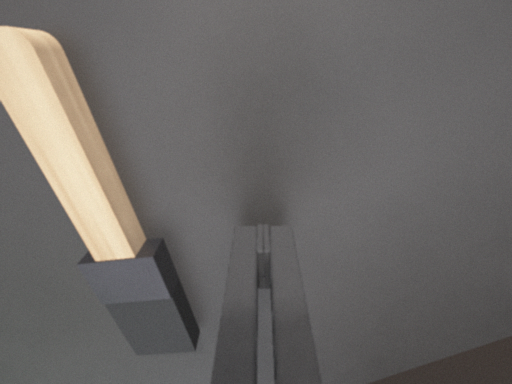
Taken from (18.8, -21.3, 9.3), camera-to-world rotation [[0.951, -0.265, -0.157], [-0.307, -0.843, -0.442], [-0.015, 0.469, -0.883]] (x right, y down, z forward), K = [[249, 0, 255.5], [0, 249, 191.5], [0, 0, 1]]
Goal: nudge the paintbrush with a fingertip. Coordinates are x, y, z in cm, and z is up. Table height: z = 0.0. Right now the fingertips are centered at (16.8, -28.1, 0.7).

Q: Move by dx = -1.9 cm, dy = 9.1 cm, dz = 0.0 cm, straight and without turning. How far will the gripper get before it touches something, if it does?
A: All the way
